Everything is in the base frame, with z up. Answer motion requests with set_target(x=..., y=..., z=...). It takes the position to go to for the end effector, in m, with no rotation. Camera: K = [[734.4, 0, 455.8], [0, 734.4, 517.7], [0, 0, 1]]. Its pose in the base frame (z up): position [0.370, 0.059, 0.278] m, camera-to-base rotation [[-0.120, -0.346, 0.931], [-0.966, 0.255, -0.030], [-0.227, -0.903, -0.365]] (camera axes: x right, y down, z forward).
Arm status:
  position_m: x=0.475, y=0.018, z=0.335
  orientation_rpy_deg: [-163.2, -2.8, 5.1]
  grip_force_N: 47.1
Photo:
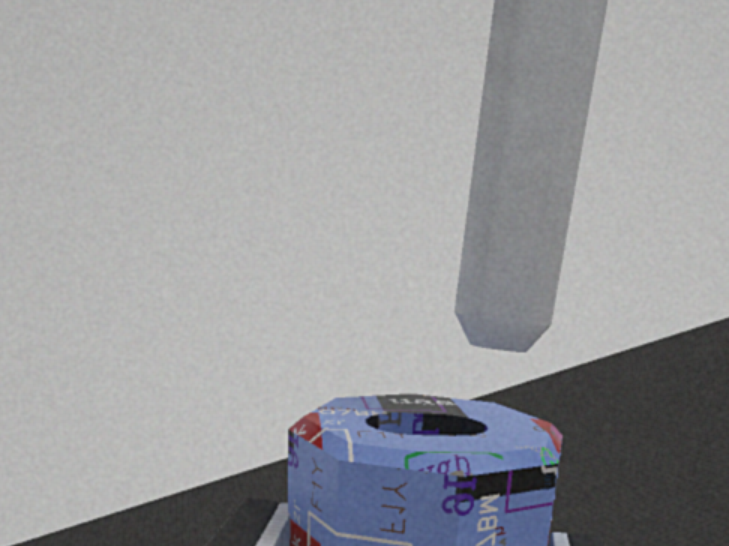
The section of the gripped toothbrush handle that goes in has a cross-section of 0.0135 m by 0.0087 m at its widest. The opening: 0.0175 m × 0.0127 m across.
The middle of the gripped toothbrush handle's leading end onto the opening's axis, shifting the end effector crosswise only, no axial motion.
set_target(x=0.474, y=0.027, z=0.338)
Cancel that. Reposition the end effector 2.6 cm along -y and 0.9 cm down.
set_target(x=0.475, y=-0.008, z=0.326)
